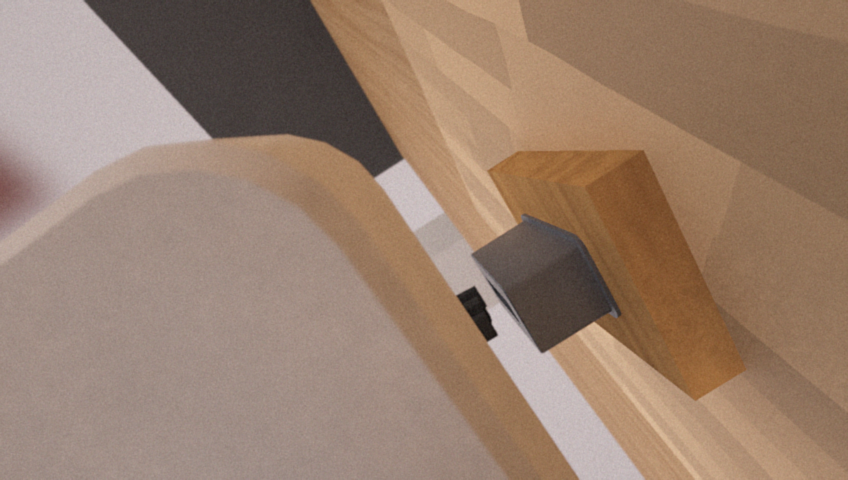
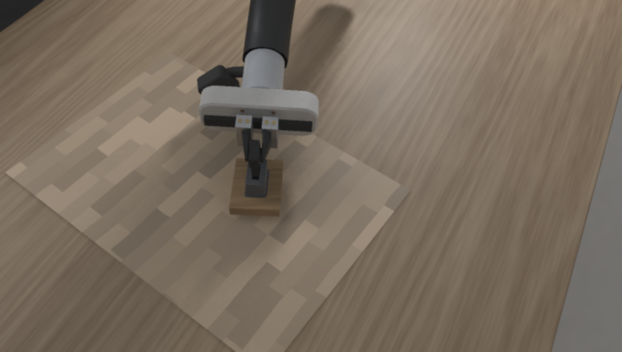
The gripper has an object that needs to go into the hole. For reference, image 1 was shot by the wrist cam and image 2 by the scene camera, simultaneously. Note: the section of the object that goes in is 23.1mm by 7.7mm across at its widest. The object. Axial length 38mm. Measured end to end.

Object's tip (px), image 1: x=485, y=308
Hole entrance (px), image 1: x=501, y=298
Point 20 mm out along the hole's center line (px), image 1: x=444, y=334
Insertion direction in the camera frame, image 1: [0.84, -0.54, -0.02]
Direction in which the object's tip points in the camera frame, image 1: [0.85, -0.51, -0.14]
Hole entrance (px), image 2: x=256, y=171
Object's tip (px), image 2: x=256, y=168
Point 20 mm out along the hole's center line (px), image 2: x=255, y=160
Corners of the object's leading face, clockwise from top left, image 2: x=253, y=160, x=260, y=160, x=258, y=176, x=251, y=176
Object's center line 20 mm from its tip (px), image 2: x=255, y=158
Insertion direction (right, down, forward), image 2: [-0.03, 0.61, 0.79]
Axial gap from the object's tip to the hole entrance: 6 mm
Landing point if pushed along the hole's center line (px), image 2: x=256, y=171
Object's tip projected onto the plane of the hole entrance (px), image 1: x=501, y=298

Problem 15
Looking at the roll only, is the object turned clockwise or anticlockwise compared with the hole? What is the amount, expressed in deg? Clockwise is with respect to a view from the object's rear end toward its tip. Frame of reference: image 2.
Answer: 0.0 deg

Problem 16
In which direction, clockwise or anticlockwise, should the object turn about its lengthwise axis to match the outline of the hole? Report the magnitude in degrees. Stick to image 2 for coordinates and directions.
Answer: 0.0 deg

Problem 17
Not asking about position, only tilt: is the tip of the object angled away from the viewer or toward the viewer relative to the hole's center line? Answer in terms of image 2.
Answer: Away

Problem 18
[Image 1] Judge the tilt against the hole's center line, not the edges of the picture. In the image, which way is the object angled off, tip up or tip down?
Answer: Tip down

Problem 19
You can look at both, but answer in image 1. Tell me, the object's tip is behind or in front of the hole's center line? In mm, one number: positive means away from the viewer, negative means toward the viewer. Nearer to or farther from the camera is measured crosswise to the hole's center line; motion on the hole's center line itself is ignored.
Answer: 0
